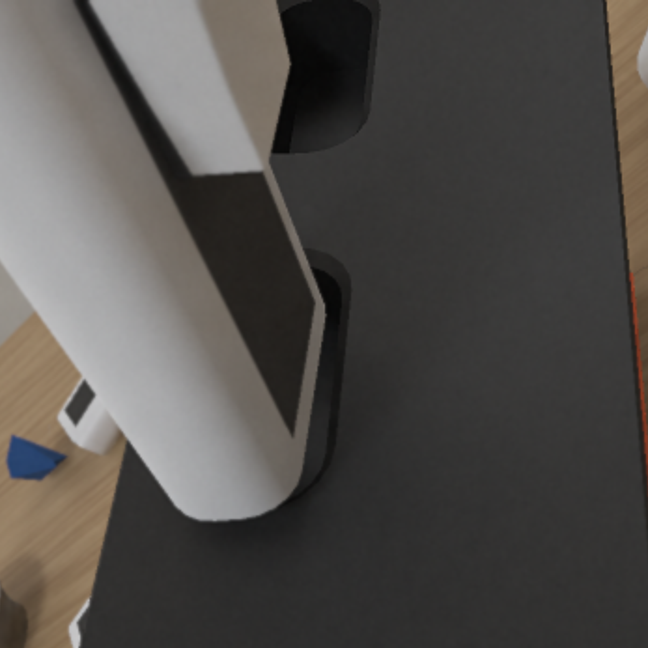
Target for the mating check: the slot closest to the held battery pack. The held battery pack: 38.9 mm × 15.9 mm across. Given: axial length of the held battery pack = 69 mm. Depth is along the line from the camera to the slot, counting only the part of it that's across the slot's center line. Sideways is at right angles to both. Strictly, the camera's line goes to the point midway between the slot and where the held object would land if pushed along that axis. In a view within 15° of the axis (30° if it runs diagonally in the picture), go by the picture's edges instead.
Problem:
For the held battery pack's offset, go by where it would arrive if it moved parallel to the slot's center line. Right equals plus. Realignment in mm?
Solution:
2.8 mm

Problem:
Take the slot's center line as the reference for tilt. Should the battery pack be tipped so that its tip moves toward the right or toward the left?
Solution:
Its tip should move toward the right.

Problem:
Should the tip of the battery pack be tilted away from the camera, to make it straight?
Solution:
Yes

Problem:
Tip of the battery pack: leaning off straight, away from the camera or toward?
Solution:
Toward

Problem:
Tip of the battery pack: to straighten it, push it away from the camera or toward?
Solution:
Away

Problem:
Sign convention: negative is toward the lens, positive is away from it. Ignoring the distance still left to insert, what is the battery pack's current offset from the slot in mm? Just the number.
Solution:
-5.8
